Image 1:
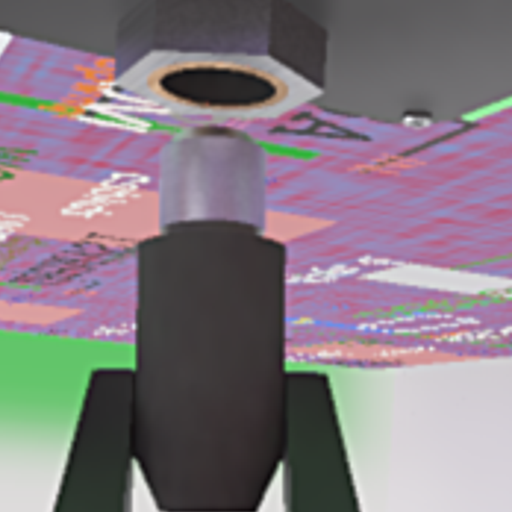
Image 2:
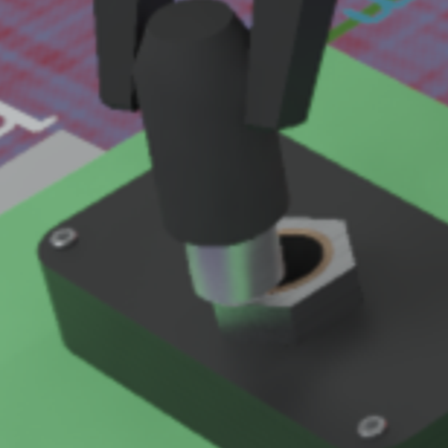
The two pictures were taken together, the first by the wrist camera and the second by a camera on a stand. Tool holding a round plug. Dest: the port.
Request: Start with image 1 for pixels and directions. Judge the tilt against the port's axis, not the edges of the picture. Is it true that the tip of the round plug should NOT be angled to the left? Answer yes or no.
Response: yes
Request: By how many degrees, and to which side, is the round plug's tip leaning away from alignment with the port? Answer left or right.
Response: 3 degrees, left
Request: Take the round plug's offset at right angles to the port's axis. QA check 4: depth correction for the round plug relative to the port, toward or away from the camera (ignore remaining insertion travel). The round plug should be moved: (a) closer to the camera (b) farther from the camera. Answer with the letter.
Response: a
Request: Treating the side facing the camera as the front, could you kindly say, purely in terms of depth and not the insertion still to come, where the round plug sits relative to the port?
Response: Behind it
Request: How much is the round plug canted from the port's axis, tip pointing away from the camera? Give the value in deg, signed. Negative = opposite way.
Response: +1
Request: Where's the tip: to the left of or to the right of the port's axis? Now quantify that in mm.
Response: 0 mm
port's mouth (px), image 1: (217, 87)
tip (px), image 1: (213, 137)
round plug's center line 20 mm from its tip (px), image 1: (211, 295)
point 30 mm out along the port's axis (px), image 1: (200, 343)
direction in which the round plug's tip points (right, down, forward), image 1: [0.01, -1.00, 0.07]
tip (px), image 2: (240, 286)
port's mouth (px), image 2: (279, 261)
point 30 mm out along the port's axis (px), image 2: (237, 97)
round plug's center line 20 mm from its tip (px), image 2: (219, 175)
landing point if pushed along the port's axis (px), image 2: (244, 302)
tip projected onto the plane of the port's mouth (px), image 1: (215, 114)
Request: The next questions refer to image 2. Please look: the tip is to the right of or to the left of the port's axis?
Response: left
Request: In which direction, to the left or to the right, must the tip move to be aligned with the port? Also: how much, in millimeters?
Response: 6 mm right
